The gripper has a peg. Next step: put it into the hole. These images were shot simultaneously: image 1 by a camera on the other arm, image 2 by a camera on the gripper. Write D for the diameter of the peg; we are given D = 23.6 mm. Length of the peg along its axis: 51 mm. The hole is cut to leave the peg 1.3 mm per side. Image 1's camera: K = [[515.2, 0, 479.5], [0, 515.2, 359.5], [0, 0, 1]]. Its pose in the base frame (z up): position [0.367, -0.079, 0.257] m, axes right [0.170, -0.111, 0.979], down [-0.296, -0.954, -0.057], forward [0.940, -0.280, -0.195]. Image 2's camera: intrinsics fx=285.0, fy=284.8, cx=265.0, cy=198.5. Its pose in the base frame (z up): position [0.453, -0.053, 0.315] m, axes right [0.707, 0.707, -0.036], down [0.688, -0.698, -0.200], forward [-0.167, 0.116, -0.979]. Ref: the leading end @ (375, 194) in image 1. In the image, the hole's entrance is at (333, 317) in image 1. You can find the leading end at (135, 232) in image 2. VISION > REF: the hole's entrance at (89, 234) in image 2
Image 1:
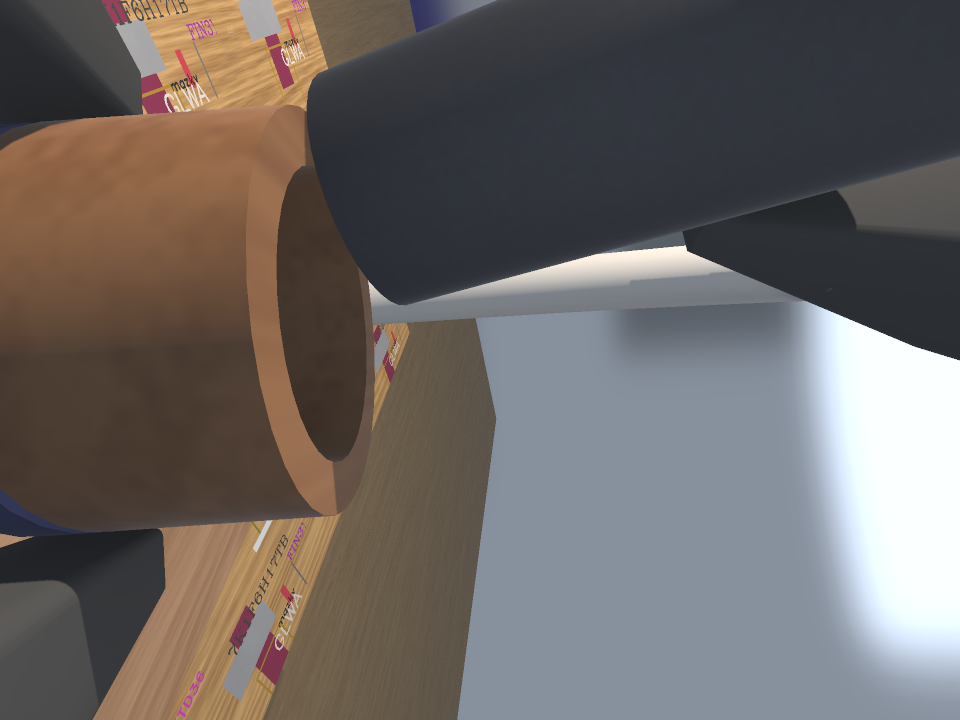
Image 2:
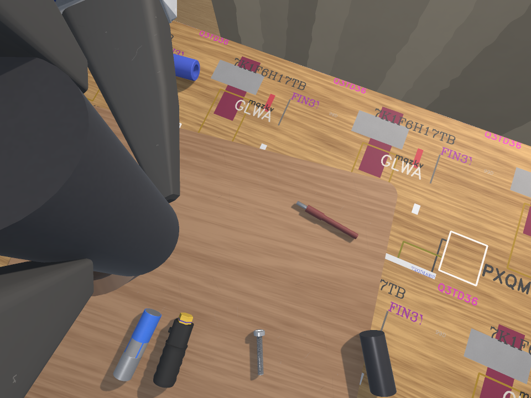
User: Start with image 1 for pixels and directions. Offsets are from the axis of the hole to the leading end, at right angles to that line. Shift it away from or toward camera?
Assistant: Toward

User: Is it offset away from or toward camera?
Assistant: Away

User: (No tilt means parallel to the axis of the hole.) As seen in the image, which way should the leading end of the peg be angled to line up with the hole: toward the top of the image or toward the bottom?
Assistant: top

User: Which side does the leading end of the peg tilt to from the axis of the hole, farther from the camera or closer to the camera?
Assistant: Farther

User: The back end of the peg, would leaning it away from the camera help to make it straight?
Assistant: Yes

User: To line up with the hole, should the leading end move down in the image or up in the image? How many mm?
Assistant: Down, 11 mm

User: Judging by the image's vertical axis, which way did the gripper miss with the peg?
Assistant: Up
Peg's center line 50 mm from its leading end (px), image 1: (935, 9)
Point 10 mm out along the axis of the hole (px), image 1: (442, 309)
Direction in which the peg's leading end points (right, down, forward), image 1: [-0.94, 0.22, 0.24]
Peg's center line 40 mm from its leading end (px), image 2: (39, 174)
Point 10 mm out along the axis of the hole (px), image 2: (67, 238)
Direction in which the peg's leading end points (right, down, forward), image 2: [-0.08, 0.32, 0.94]
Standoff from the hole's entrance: 4 mm
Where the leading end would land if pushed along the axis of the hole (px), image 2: (140, 231)
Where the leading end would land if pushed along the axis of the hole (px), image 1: (341, 197)
